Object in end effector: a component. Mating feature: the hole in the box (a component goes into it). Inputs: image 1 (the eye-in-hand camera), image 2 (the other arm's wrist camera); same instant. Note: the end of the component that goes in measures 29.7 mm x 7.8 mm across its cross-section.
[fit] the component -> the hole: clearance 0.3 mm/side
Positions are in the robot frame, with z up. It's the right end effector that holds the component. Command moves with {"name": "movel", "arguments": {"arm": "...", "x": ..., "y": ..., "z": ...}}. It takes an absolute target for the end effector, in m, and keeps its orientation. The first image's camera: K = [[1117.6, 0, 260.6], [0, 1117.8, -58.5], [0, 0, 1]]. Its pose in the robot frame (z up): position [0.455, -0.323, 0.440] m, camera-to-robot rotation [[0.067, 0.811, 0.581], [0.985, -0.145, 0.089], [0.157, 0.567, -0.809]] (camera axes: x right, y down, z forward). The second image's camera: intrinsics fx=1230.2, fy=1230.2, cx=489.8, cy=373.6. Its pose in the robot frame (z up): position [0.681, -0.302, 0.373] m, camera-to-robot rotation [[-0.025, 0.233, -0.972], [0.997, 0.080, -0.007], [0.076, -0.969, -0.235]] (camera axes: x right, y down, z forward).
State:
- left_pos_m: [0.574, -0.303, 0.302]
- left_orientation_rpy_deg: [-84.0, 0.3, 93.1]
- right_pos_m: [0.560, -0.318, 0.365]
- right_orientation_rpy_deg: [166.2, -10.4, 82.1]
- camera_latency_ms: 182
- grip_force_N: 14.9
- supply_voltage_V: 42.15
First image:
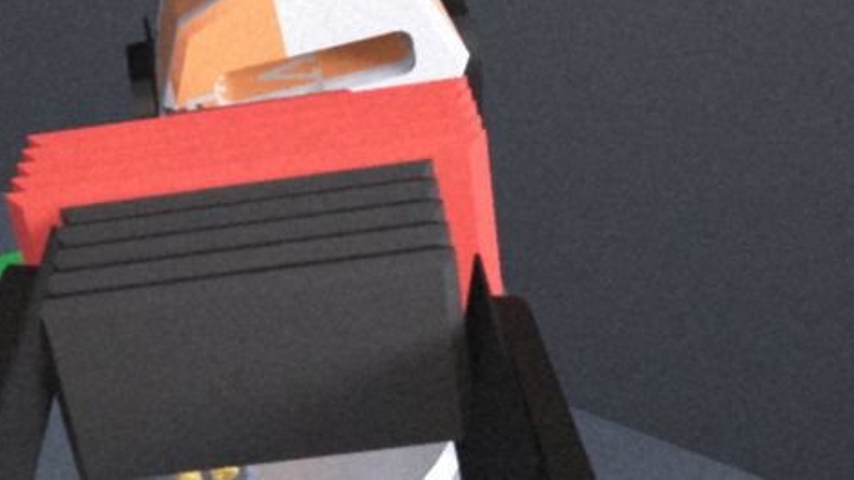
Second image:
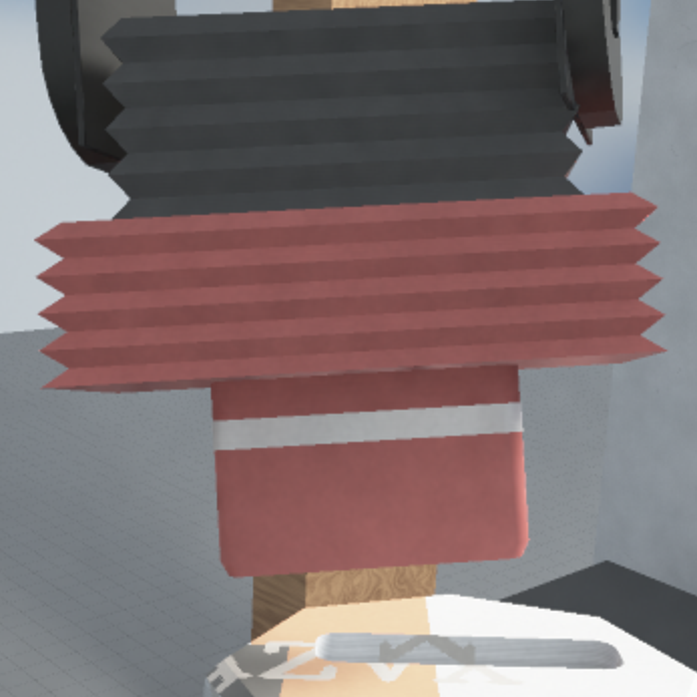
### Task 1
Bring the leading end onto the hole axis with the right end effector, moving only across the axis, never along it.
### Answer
{"name": "movel", "arguments": {"arm": "right", "x": 0.559, "y": -0.308, "z": 0.365}}
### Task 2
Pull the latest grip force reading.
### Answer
14.9 N
